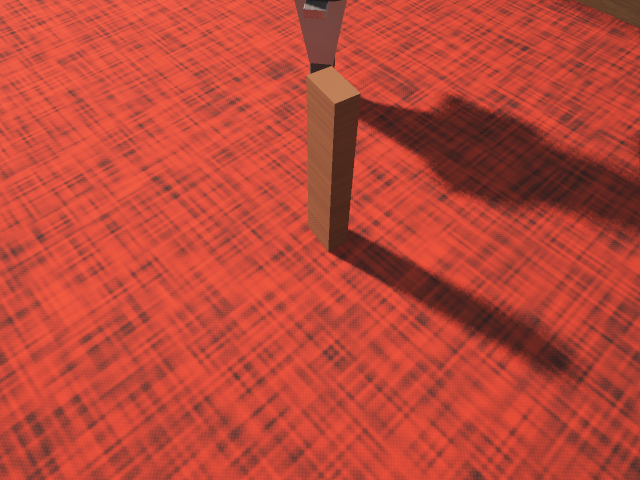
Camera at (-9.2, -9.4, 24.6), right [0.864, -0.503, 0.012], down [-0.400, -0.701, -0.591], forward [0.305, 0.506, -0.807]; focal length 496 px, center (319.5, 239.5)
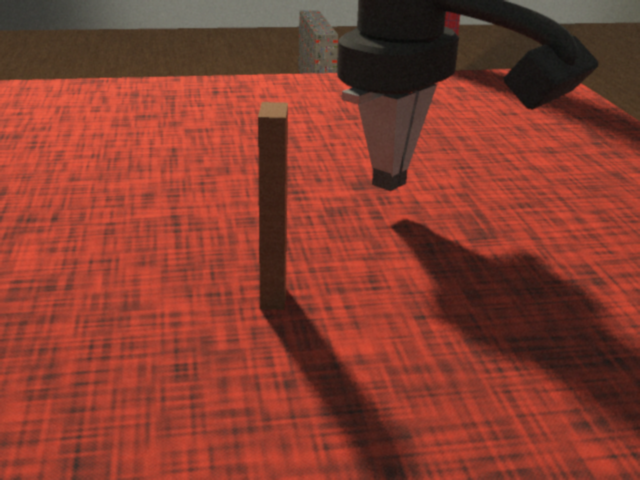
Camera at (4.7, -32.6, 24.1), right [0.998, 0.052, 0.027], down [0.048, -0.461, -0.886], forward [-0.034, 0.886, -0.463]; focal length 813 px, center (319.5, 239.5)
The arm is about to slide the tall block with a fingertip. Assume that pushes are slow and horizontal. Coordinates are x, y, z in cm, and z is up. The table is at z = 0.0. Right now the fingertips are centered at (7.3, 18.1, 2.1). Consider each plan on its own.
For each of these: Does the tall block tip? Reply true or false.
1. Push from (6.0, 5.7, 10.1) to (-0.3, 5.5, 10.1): true
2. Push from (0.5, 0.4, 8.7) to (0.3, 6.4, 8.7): true
